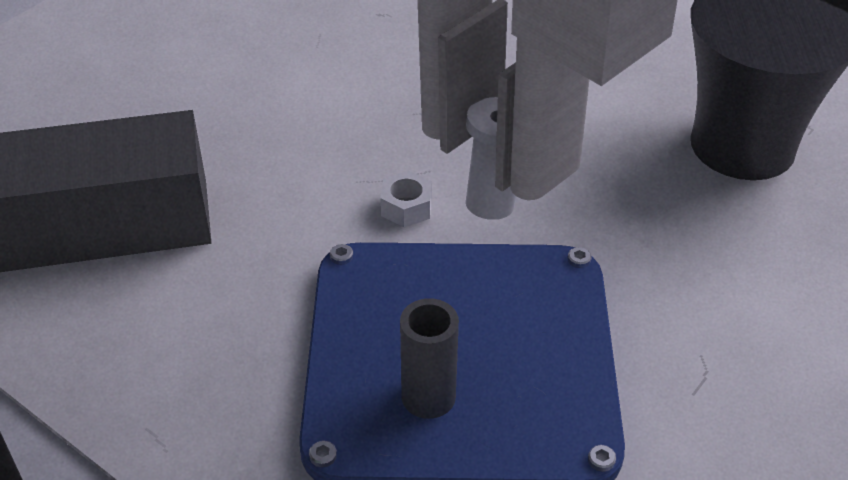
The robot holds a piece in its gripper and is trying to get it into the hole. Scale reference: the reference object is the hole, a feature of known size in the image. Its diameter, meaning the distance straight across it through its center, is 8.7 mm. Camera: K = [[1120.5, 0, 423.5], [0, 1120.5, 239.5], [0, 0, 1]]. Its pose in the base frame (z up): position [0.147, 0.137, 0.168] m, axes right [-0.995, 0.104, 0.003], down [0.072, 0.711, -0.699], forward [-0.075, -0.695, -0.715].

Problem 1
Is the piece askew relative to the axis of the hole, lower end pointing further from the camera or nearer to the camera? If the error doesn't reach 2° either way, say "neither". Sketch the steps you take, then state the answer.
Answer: If it were straight, the piece would be seen about 46° from end-on
It's seen about 51° from end-on
Its top leans 51 - 46 = 5° further from the camera, so its lower end points nearer to the camera
So: nearer
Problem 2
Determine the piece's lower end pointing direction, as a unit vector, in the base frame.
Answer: [0.08, 0.07, -0.99]
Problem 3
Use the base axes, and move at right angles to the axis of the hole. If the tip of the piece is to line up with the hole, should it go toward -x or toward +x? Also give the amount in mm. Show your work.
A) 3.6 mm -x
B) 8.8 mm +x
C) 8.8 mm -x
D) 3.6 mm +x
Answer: Move to the right ≈ -10.5 mm, along [-0.99, 0.15, 0.00]
Move further from the camera ≈ 10.5 mm, along [-0.15, -0.99, 0.00]
x: -10.5 × -0.99 + 10.5 × -0.15 = 8.8 mm
So: B
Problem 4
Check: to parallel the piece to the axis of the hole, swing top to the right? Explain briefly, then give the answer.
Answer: Lower end at [489, 204]
10 mm back along its center line: [496, 156]
If it were straight, that would be at [492, 159]
The difference has a component of 4.0 px to the right
At about 6.12 px/mm, that's 4.0 / 6.12 = 0.7 mm
Its top leans asin(0.7 / 10) = 4° that way, so its lower end points to the left
So: no
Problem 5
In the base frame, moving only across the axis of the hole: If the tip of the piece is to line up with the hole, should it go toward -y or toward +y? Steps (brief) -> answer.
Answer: Move to the right ≈ -10.5 mm, along [-0.99, 0.15, 0.00]
Move further from the camera ≈ 10.5 mm, along [-0.15, -0.99, 0.00]
y: -10.5 × 0.15 + 10.5 × -0.99 = -12.0 mm
So: -y
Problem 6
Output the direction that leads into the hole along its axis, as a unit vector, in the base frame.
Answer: [0.00, 0.00, -1.00]
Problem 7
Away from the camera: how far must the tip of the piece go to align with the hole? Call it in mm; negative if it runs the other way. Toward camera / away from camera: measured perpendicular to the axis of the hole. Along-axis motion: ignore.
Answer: 10.5
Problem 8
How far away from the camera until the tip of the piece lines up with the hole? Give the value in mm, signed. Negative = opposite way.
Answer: 10.5
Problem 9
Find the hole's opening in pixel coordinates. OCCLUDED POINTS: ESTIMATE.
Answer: [429, 320]
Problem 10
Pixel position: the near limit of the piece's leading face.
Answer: [489, 219]
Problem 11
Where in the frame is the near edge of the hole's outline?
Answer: [428, 336]
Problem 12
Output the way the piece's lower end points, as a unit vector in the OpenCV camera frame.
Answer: [-0.07, 0.75, 0.65]
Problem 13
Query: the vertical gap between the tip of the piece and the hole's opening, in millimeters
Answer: 43.6 mm
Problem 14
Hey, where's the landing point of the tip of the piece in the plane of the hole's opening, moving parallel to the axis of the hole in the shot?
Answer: [479, 363]
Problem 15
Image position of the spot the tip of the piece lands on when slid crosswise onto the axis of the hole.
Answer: [431, 160]
